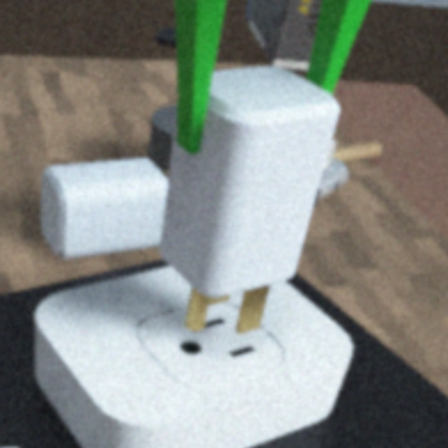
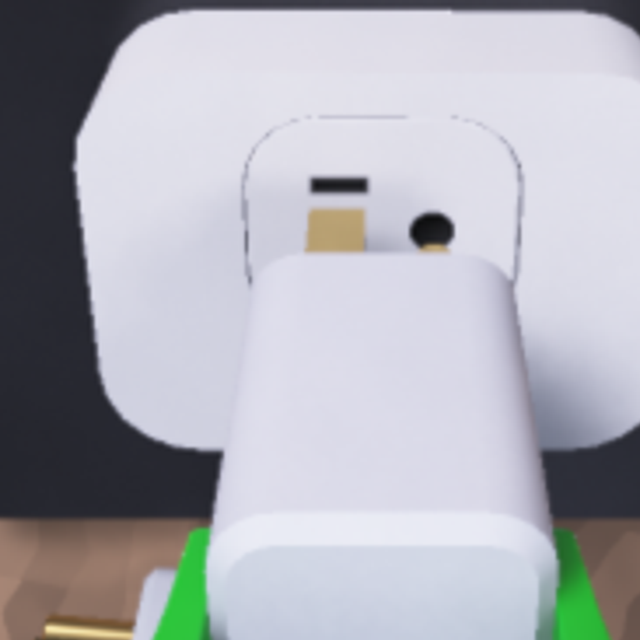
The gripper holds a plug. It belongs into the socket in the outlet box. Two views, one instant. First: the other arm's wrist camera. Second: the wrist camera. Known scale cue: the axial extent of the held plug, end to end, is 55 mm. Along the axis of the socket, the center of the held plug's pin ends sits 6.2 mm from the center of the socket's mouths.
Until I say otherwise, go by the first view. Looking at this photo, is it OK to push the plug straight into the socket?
Yes. It's lined up and straight, so slide it straight in.

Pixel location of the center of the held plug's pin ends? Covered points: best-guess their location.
[214, 321]

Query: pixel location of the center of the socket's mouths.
[210, 341]

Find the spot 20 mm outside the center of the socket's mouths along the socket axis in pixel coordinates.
[224, 272]

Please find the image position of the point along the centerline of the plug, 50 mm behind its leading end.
[256, 112]

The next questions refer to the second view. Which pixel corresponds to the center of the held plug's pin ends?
[382, 259]

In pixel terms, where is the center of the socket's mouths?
[382, 231]

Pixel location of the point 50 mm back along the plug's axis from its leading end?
[381, 594]

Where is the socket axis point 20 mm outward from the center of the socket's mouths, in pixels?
[382, 330]

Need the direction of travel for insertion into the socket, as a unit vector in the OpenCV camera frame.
[0.00, -0.46, 0.89]

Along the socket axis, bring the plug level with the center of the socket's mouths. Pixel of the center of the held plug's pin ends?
[382, 231]

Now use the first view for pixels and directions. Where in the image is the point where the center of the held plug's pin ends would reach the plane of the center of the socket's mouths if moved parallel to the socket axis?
[210, 341]
